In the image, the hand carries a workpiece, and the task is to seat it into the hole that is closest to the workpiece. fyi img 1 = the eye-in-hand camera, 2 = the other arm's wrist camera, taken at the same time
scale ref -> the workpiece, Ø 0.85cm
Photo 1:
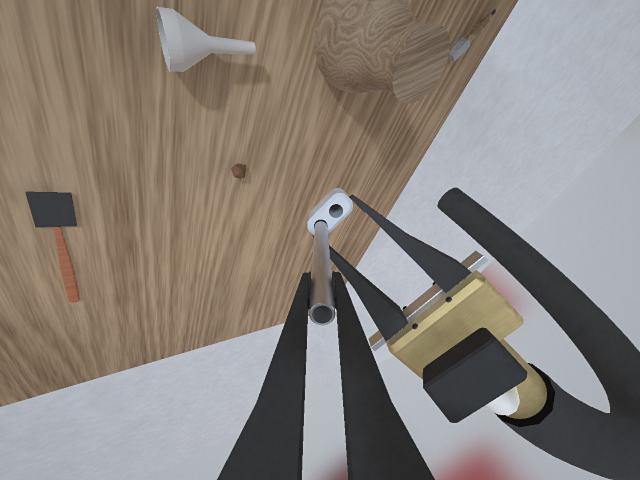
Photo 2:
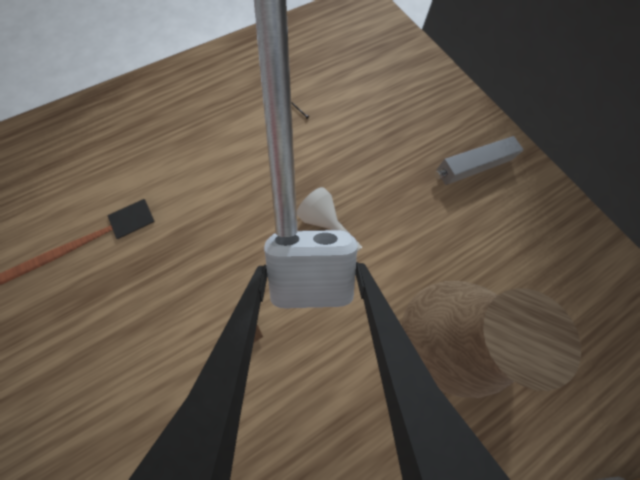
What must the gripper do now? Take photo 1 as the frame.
It's lined up and straight, so slide it straight in.
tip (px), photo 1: x=320, y=227
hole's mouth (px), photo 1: x=320, y=226
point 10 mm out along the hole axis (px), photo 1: x=320, y=230
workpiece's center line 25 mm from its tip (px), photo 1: x=321, y=238
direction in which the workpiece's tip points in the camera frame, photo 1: [0.00, -0.31, 0.95]
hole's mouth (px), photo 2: x=287, y=239
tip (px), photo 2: x=286, y=231
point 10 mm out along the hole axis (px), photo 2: x=285, y=215
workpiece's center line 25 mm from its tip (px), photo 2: x=282, y=166
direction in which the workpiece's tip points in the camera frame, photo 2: [0.00, 0.87, 0.50]
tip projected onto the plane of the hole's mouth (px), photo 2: x=287, y=239
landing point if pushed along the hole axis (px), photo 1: x=320, y=226
